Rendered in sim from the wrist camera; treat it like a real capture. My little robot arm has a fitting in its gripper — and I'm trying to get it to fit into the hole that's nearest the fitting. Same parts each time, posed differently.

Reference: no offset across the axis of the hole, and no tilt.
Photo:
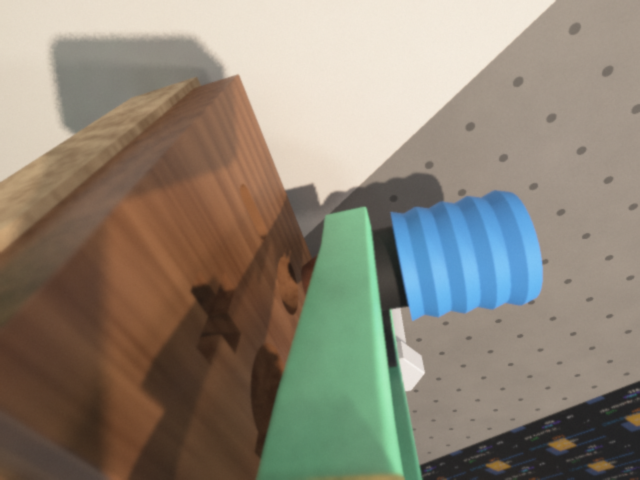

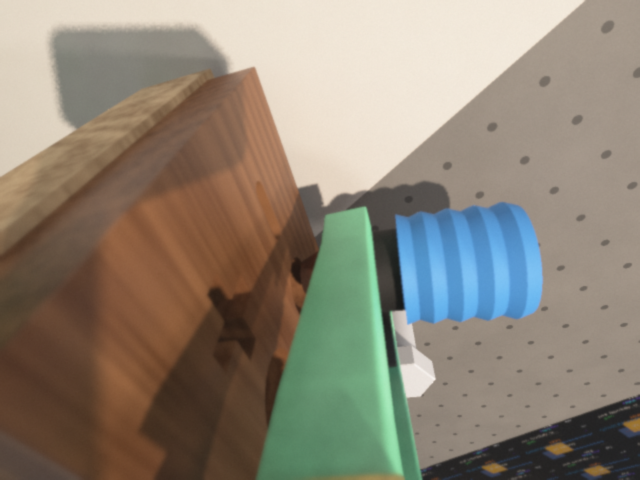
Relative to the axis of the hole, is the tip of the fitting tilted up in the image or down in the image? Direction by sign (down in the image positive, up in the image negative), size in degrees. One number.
-4
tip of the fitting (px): (305, 277)
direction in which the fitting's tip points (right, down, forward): [-0.97, 0.11, 0.22]

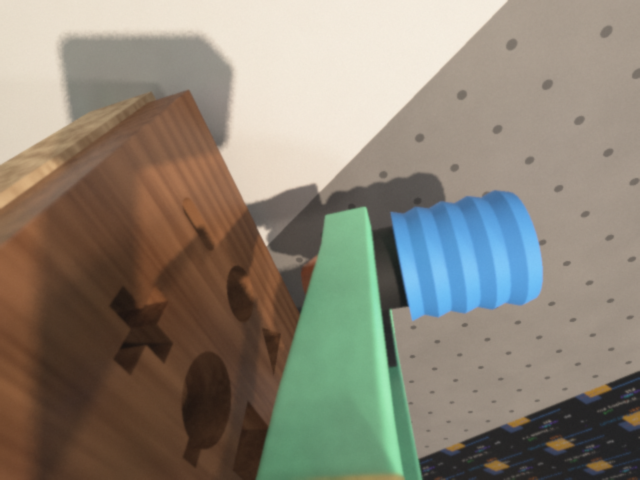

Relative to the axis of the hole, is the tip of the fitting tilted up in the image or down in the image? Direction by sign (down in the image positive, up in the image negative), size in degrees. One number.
0

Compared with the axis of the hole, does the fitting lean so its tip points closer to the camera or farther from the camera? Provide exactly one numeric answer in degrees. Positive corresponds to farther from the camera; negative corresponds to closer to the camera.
0
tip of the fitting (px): (306, 282)
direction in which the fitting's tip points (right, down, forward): [-0.96, 0.19, 0.21]

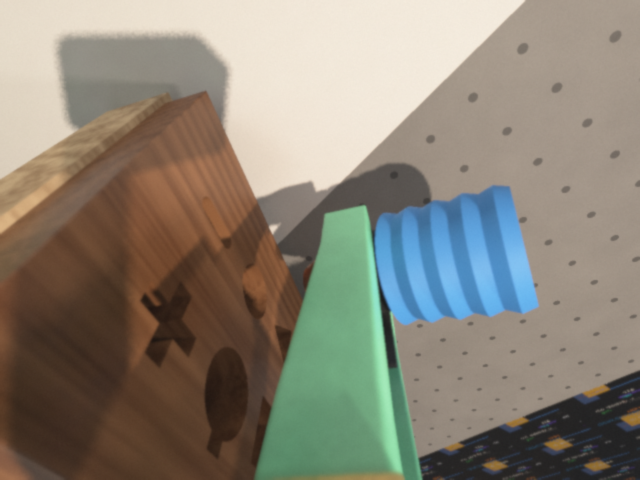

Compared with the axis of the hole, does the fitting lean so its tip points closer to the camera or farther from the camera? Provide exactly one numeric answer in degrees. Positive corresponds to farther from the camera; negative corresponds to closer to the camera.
+17
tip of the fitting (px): (311, 282)
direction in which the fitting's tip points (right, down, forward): [-0.85, 0.21, 0.48]

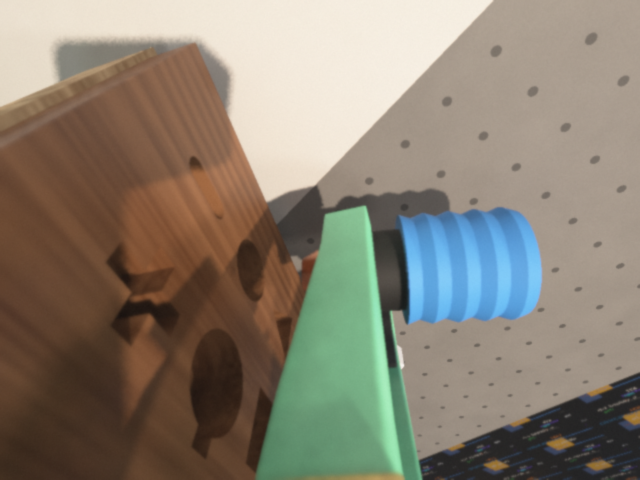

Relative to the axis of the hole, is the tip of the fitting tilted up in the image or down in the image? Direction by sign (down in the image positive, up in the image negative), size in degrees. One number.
-7

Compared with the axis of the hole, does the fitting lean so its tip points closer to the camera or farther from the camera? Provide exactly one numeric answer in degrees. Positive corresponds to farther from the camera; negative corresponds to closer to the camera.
-6
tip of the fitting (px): (304, 275)
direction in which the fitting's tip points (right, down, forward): [-0.99, 0.07, 0.11]

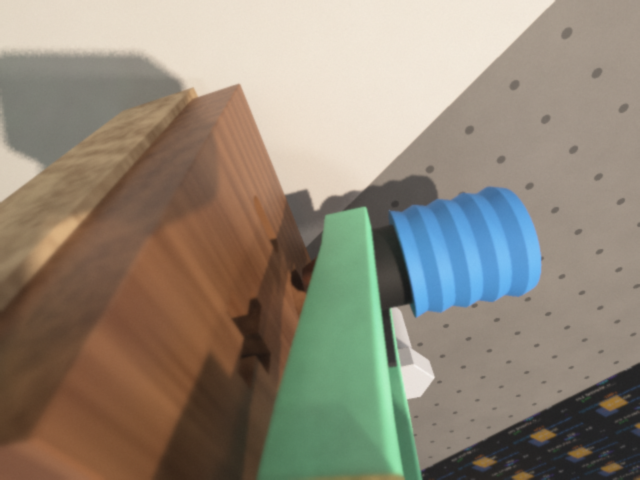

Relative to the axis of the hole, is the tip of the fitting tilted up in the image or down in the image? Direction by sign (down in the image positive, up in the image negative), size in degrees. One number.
-1

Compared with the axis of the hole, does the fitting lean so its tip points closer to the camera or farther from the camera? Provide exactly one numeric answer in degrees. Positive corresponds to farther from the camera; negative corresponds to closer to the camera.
-1
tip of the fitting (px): (306, 284)
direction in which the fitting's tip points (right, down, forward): [-0.97, 0.23, 0.12]
